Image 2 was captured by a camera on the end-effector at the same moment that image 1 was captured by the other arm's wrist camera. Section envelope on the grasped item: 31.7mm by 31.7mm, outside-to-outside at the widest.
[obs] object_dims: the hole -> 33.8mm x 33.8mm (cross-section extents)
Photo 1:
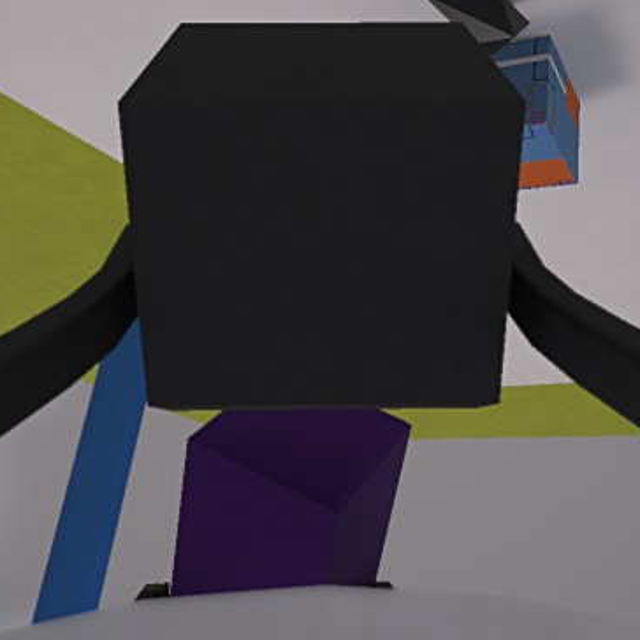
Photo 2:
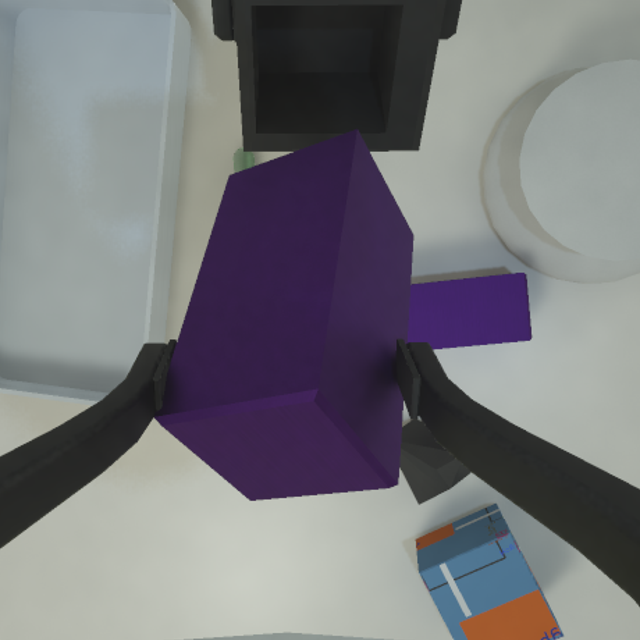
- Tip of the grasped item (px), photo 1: [305, 426]
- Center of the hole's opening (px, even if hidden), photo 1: [305, 325]
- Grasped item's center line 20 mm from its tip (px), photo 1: [291, 508]
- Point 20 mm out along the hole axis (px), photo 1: [306, 426]
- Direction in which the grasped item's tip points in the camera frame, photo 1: [0.15, -0.91, -0.39]
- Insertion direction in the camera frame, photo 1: [0.00, -0.92, -0.39]
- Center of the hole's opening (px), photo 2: [324, 74]
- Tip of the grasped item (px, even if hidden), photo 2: [323, 202]
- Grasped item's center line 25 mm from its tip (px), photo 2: [309, 282]
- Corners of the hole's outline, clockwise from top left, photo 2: [250, 5], [403, 4], [386, 133], [256, 133]
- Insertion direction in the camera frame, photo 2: [0.00, -0.79, 0.61]
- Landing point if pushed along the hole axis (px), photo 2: [319, 123]
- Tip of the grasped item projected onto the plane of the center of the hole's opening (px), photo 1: [303, 286]
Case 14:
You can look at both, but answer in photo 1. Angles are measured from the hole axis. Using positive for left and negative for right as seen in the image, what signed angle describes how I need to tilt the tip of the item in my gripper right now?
9°
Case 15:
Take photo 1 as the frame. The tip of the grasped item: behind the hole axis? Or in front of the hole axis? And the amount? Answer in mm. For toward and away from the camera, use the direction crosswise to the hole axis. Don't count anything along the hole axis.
13.8 mm behind
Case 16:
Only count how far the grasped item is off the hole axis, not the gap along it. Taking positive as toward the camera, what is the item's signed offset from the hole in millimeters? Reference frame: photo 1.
-13.8 mm
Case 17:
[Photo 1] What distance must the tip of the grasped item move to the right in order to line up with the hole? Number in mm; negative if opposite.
0.2
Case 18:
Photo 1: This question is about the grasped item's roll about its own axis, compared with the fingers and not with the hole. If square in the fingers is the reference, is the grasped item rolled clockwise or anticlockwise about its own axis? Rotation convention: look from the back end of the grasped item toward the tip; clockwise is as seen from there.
Anticlockwise
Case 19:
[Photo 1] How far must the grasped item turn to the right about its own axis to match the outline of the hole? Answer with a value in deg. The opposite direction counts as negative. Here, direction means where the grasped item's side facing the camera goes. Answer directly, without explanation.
29
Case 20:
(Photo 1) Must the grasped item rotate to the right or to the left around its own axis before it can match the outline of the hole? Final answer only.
Right
